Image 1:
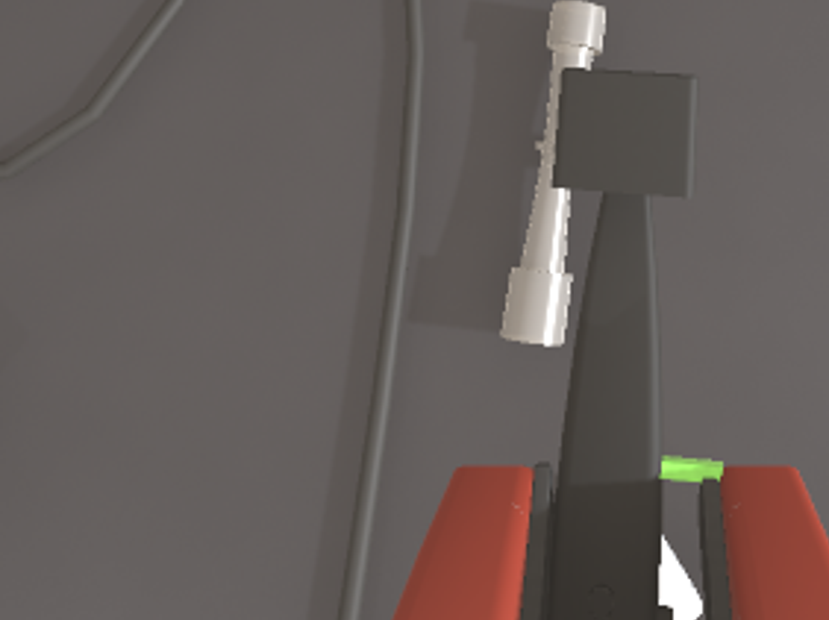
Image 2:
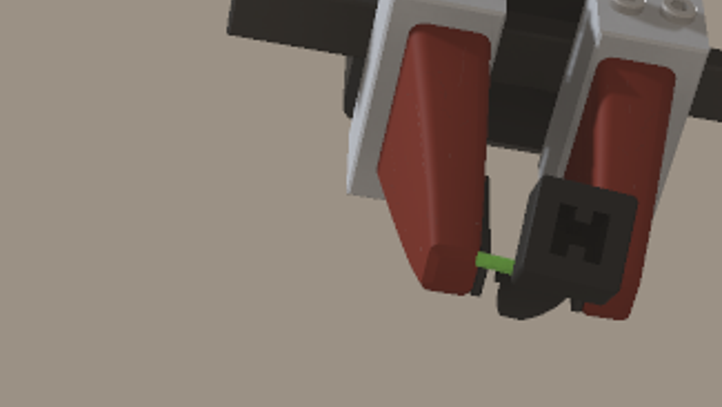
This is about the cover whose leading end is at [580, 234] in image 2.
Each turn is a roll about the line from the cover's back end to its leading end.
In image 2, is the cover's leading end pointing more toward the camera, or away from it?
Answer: Toward
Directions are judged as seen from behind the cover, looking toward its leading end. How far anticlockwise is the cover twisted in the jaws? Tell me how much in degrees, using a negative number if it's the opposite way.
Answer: 5
